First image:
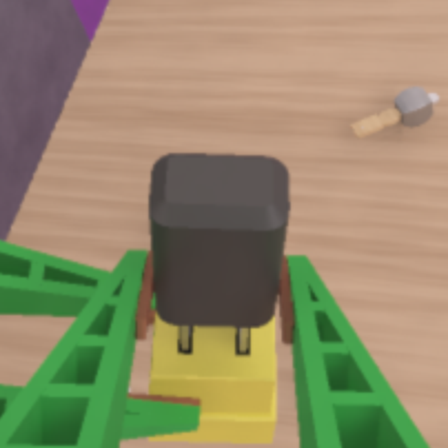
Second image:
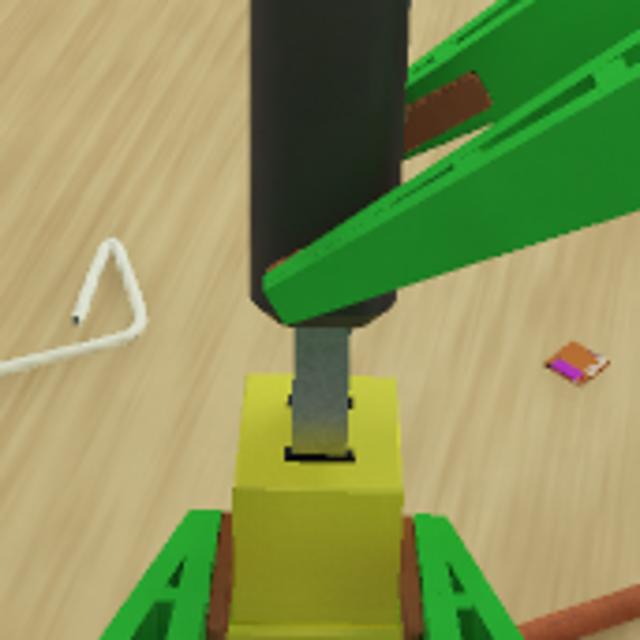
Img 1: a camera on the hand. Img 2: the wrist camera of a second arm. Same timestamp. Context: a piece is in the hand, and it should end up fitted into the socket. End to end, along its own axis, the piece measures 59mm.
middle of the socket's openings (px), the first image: (214, 338)
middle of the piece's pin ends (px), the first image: (214, 337)
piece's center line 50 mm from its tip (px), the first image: (219, 210)
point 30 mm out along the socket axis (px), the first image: (217, 268)
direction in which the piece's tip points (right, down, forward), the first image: [-0.05, 0.61, 0.79]
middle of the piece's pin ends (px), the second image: (319, 426)
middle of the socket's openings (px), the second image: (319, 427)
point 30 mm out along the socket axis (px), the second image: (325, 192)
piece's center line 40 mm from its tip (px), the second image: (327, 103)
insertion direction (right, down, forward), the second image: [-0.03, 0.88, 0.47]
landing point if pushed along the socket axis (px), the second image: (319, 427)
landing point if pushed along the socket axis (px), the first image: (214, 338)

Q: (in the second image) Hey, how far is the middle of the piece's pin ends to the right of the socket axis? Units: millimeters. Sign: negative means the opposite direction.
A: 0

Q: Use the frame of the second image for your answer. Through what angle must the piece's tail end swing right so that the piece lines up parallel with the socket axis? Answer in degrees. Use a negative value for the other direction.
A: 0

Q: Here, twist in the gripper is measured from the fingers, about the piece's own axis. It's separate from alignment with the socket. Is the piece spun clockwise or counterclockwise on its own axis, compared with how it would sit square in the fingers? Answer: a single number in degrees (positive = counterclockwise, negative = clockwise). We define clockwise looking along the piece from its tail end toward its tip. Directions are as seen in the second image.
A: 0

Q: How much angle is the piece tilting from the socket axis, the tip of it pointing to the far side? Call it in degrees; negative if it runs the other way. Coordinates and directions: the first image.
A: 0

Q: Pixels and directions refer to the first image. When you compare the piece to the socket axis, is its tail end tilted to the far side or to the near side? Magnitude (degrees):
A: 0°
